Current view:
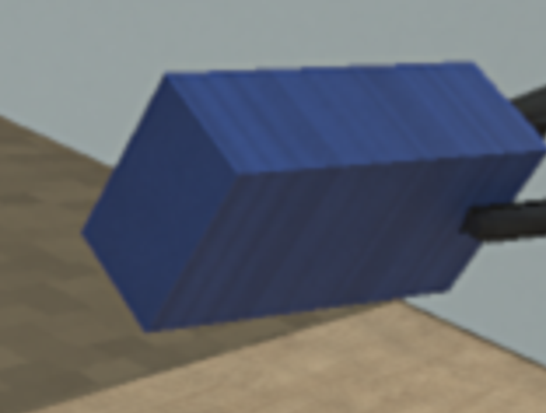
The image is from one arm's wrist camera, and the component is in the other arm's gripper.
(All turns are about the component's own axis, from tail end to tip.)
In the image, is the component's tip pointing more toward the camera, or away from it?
toward
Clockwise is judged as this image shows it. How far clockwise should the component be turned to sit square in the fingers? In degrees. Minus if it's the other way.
-13
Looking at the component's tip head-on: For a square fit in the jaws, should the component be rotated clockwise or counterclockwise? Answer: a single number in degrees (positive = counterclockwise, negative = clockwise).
13
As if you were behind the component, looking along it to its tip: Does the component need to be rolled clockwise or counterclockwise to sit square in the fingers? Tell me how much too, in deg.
clockwise, 13 degrees
